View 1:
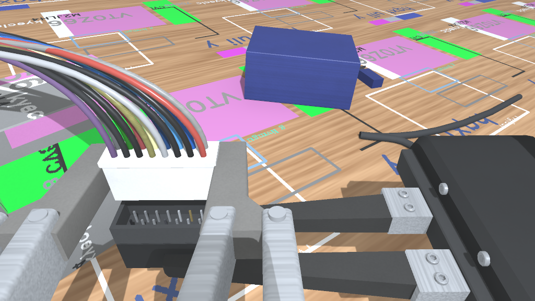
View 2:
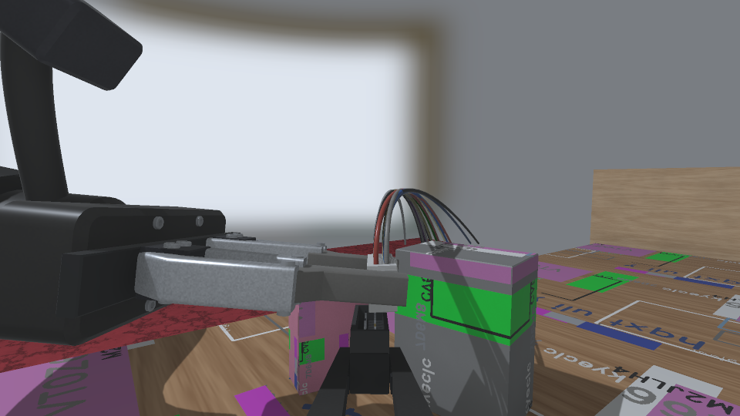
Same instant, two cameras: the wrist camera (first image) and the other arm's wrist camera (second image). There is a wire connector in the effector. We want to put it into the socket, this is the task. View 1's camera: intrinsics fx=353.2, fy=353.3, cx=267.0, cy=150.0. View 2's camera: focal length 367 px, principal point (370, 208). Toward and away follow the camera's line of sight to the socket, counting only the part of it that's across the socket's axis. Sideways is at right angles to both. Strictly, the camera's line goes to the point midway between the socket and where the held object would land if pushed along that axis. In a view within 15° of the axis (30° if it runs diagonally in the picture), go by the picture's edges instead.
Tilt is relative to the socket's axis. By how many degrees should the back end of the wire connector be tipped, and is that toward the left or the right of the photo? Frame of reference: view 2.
2°, toward the right.
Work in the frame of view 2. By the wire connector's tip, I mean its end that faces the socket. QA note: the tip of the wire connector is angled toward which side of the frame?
Right
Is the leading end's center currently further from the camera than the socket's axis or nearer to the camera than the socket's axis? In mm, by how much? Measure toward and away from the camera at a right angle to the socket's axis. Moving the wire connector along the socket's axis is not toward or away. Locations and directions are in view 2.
further, 0.2 mm
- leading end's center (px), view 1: (170, 189)
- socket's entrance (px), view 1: (171, 212)
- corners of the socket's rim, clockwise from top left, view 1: (125, 201), (223, 200), (219, 223), (115, 225)
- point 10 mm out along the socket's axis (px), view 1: (165, 192)
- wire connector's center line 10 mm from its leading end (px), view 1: (165, 169)
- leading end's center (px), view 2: (381, 300)
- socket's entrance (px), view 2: (370, 316)
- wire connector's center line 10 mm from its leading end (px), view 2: (381, 277)
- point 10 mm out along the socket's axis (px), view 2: (370, 292)
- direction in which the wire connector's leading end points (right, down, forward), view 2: [0.03, 1.00, 0.00]
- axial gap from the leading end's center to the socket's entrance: 6.6 mm
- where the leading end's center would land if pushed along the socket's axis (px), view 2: (381, 315)
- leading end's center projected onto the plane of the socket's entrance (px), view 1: (173, 202)
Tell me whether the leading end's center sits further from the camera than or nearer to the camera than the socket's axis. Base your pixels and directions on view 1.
further
